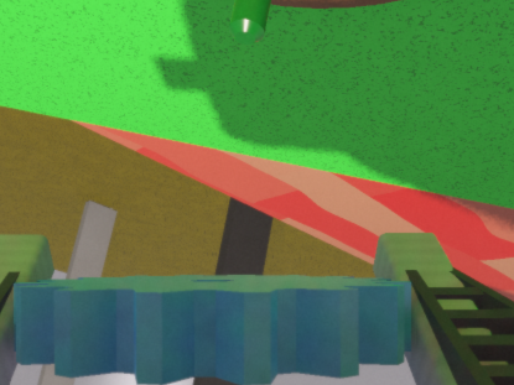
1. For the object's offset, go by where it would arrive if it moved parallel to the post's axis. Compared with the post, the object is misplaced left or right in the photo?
Right
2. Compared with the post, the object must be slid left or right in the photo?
Left
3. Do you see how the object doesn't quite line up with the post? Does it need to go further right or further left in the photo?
It needs to go further left.
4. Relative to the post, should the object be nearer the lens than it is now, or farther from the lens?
Farther
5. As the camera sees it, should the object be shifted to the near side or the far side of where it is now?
the far side
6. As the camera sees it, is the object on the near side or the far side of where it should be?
the near side
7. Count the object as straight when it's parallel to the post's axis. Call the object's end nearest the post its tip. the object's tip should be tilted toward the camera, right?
no
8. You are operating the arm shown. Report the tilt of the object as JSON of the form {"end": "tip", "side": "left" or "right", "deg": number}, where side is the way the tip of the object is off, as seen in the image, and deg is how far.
{"end": "tip", "side": "left", "deg": 12}
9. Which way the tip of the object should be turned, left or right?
It should be turned to the right.
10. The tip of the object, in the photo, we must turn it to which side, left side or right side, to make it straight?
right
